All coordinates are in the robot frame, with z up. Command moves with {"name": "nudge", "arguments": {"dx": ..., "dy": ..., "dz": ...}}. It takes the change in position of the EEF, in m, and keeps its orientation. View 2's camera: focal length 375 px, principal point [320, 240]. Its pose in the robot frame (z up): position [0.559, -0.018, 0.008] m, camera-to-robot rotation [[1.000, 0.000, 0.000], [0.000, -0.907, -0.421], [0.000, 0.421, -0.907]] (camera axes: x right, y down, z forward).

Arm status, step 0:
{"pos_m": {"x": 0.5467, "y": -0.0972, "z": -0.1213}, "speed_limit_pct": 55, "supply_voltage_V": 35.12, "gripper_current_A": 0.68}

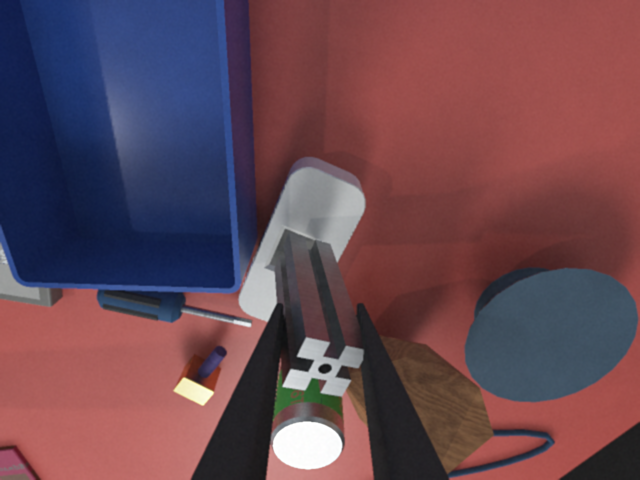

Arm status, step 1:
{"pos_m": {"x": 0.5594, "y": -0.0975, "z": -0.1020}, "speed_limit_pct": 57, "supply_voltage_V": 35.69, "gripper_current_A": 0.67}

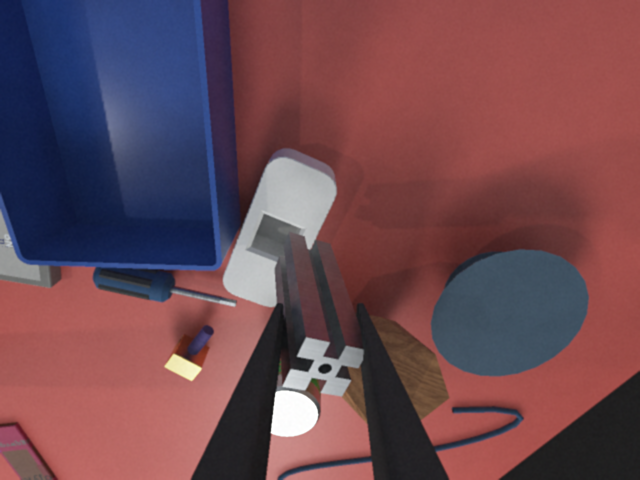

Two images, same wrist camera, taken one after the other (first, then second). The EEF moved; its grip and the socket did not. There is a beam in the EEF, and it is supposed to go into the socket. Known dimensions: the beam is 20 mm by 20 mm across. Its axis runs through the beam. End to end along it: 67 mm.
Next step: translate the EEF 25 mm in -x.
{"name": "nudge", "arguments": {"dx": -0.0250, "dy": 0.0000, "dz": 0.0000}}

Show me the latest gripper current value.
0.67 A
